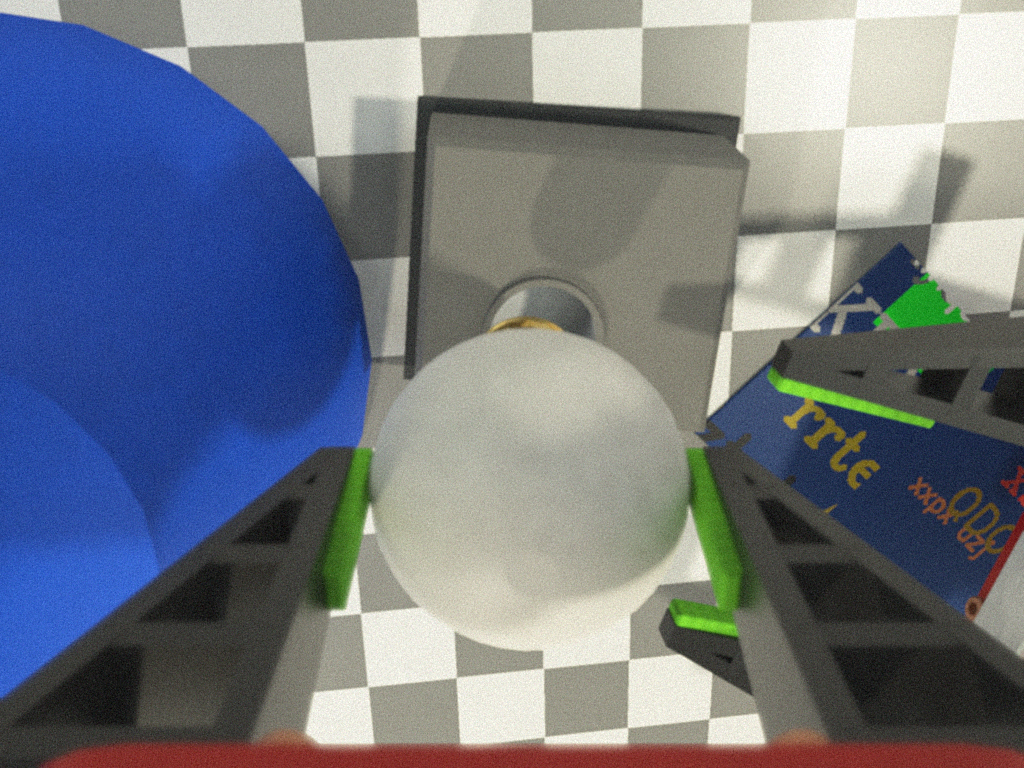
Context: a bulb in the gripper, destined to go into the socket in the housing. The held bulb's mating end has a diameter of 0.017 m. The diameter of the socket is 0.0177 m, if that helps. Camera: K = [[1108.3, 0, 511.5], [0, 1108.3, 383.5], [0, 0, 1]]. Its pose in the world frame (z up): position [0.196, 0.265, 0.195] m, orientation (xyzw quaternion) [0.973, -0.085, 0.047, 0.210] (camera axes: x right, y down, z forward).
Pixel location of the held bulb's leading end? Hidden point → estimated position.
[525, 364]

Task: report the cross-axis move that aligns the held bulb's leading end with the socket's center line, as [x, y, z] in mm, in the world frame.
[3.3, -1.2, 0.3]

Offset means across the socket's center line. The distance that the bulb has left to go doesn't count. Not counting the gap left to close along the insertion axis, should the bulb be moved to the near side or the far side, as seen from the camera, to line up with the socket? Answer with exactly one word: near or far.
far

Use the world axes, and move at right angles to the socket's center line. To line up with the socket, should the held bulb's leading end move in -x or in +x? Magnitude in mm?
+x, 3.3 mm

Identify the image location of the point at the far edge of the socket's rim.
[549, 385]

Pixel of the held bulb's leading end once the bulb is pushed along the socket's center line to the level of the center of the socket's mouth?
[521, 333]

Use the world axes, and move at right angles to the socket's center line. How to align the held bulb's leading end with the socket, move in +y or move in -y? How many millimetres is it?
-y, 1.2 mm

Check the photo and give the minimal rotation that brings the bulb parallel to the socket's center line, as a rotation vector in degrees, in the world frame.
[1, 2, 0]

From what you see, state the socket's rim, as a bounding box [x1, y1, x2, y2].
[490, 286, 596, 385]

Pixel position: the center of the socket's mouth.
[543, 337]

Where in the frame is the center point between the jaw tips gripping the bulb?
[528, 464]

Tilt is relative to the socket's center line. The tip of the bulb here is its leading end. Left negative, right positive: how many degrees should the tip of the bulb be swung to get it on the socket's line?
-2°

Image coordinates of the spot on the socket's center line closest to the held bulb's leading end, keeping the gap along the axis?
[548, 368]

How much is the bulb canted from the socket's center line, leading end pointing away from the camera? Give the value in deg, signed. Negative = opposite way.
0

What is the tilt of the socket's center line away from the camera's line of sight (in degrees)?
21°
